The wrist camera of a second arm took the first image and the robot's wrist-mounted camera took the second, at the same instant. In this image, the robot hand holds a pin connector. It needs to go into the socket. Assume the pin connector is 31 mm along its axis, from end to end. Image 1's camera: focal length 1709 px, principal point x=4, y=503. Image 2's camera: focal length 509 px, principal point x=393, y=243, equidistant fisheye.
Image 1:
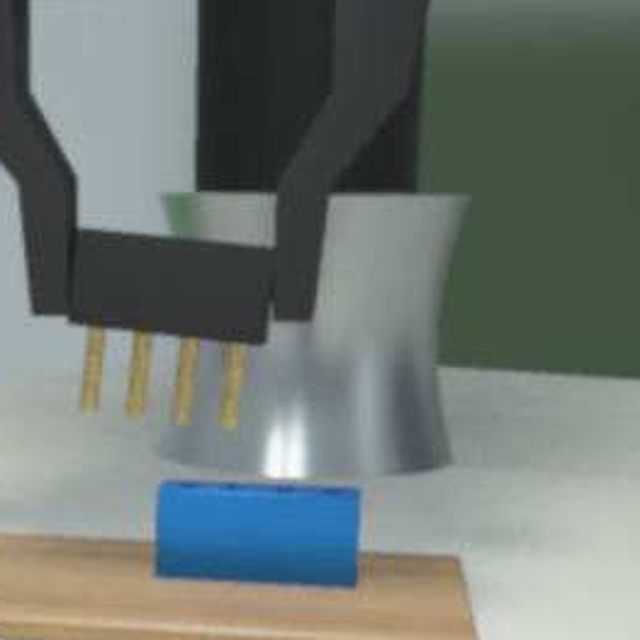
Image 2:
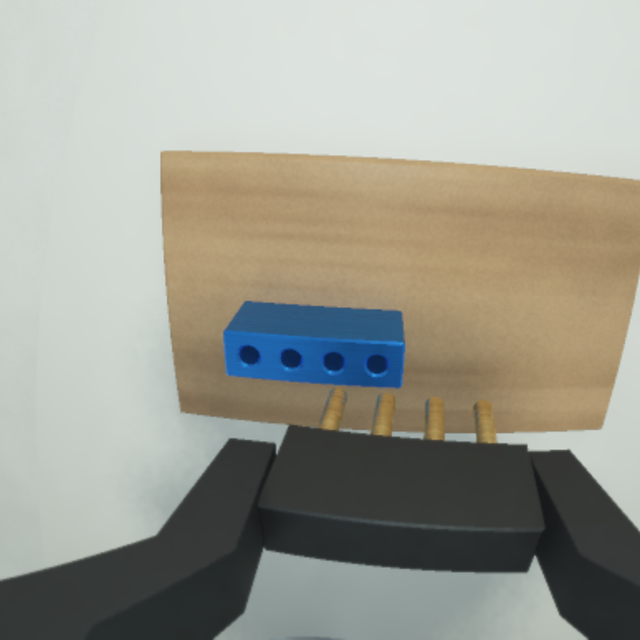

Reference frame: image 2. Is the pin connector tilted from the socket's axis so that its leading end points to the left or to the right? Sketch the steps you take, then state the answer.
Leading end at x=410, y=402
30 mm back along its center line: x=398, y=544
If it were straight, that would be at x=421, y=536
The difference has a component of 21.6 px to the left
At about 8.54 px/mm, that's 21.6 / 8.54 = 2.5 mm
Its tail end leans asin(2.5 / 30) = 5° that way, so its leading end points to the right
Answer: Right
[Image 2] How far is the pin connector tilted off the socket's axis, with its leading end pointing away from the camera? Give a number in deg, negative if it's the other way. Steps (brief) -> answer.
Leading end at x=410, y=402
30 mm back along its center line: x=398, y=544
If it were straight, that would be at x=421, y=536
The difference has a component of 9.3 px further from the camera
At about 5.51 px/mm, that's 9.3 / 5.51 = 1.7 mm
Its tail end leans asin(1.7 / 30) = 3° that way, so its leading end points nearer to the camera
Answer: -3
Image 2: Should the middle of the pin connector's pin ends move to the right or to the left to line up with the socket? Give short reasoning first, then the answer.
Leading end at x=410, y=402, socket at x=311, y=361
Gap along the axis ≈ 11.0 mm
Pushed straight in, it lands at x=407, y=370
Its miss has a component of 96.4 px to the right
Scale that way ≈ 5.46 px/mm
Offset = 96.4 / 5.46 = 17.7 mm
Answer: Left
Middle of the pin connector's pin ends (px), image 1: x=157, y=418
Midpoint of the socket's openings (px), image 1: x=259, y=487
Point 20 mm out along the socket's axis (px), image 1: x=263, y=370
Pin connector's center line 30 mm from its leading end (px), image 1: x=178, y=241
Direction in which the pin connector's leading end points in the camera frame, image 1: [-0.10, 0.98, 0.15]
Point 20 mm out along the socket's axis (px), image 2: x=295, y=423
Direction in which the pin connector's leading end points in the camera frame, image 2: [0.07, -0.30, 0.95]
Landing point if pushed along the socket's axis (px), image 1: x=155, y=482
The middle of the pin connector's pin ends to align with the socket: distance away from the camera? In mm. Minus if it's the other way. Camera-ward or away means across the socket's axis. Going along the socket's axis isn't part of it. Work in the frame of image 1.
-2.3
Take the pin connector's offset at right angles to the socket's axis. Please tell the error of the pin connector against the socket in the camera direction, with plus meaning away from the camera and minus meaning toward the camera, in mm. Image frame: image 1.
+2.3 mm
